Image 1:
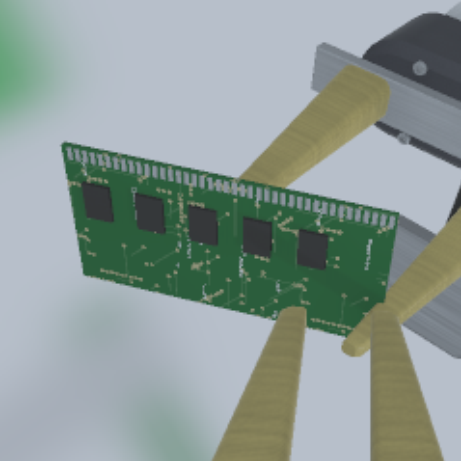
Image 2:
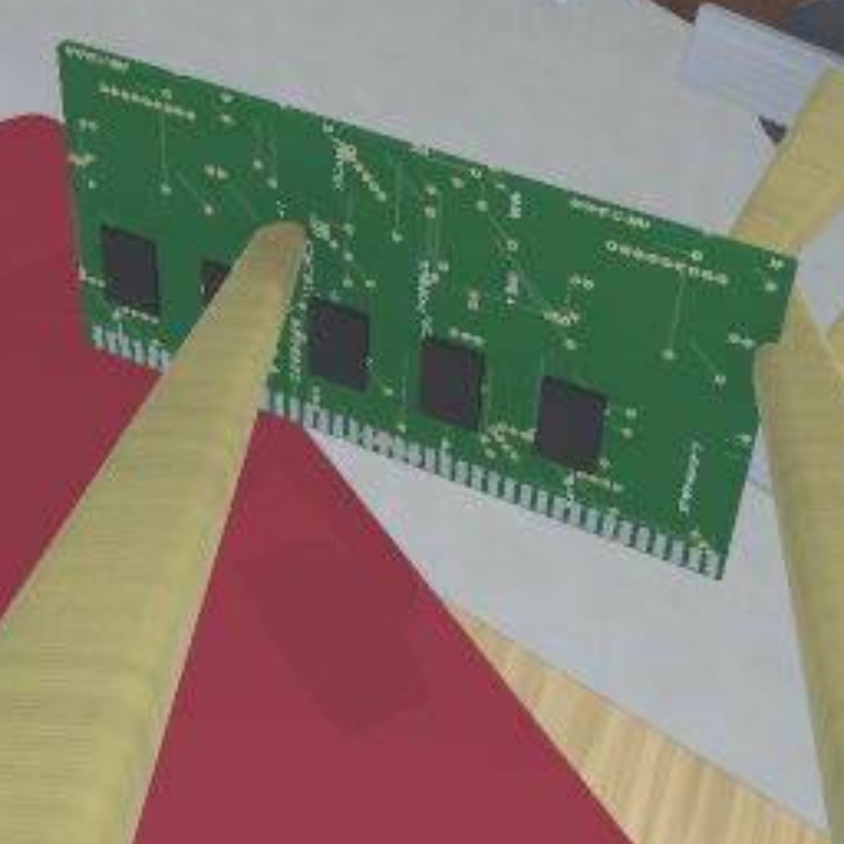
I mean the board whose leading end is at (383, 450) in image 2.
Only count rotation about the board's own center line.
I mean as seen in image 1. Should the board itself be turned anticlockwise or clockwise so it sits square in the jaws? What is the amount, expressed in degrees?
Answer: 19° clockwise
